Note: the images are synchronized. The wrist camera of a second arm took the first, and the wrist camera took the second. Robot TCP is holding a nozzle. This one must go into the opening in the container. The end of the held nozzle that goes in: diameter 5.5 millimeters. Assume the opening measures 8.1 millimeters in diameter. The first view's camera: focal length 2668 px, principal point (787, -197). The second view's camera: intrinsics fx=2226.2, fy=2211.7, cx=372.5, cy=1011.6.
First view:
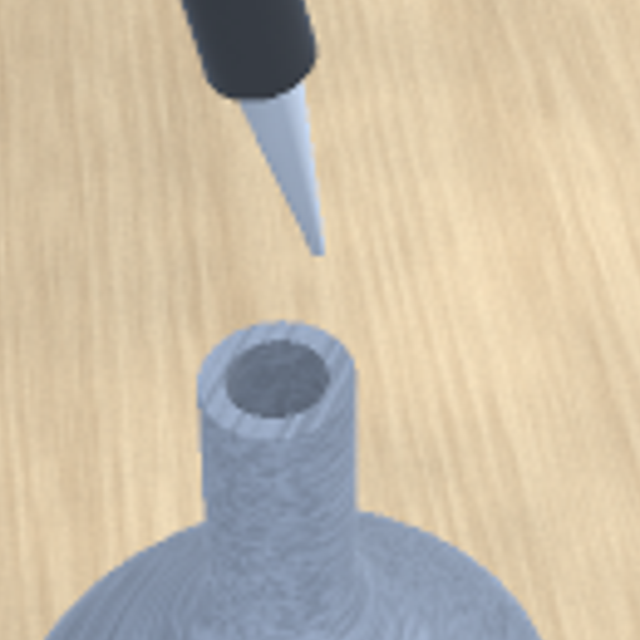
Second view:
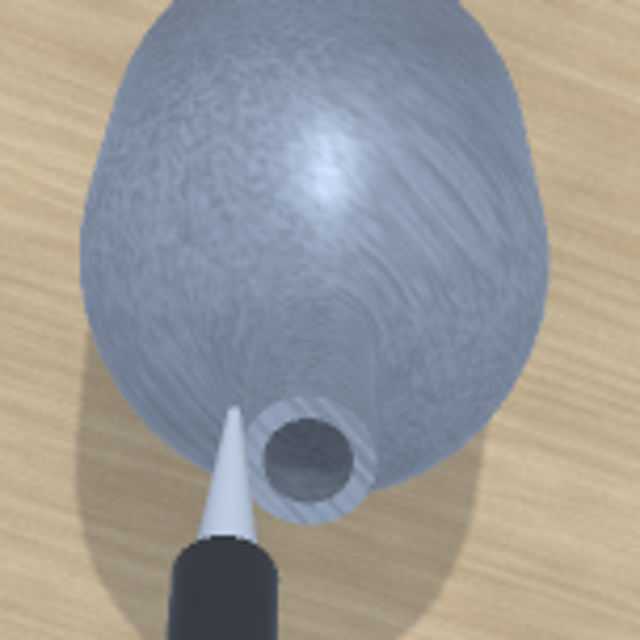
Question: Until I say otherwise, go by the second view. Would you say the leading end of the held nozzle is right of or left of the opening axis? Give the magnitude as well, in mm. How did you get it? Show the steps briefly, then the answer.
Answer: Tip at (234, 412), opening at (308, 461)
Gap along the axis ≈ 5.2 mm
Pushed straight in, it lands at (236, 388)
Its miss has a component of 76.3 px left
Scale that way ≈ 11.41 px/mm
Offset = 76.3 / 11.41 = 6.7 mm
=> left, 6.7 mm

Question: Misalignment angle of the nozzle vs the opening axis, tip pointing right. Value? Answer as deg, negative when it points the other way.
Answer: -1

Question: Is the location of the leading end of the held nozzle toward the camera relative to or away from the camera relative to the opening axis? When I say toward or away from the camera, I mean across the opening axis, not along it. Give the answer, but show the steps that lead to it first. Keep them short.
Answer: The second view: tip at (234, 412), opening at (308, 461)
The first view: tip at (318, 251), opening at (276, 378)
Let g be the gap along the axis, d the offset away from the second view's camera, and s the offset to the right in the second view
s ≈ -6.7 mm
In the second view it looks -3.8 mm out along the axis: 0.4 g + 0.91 d + 0.04 s = -3.8
In the first view it looks 9.7 mm out along the axis: 0.67 g - 0.25 d - 0.69 s = 9.7
Solving: g = 5.3 mm, d = -6.2 mm
=> toward

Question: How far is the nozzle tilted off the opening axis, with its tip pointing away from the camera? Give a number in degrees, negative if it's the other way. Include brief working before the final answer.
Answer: If it were straight, the nozzle would be seen about 23° from end-on
It's seen about 34° from end-on
Its rear end leans 34 - 23 = 11° away from the camera, so its tip points toward the camera
=> -11
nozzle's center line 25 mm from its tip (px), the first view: (254, 37)
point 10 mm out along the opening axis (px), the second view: (306, 510)
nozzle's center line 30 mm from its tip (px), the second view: (221, 639)
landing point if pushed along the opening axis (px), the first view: (319, 297)
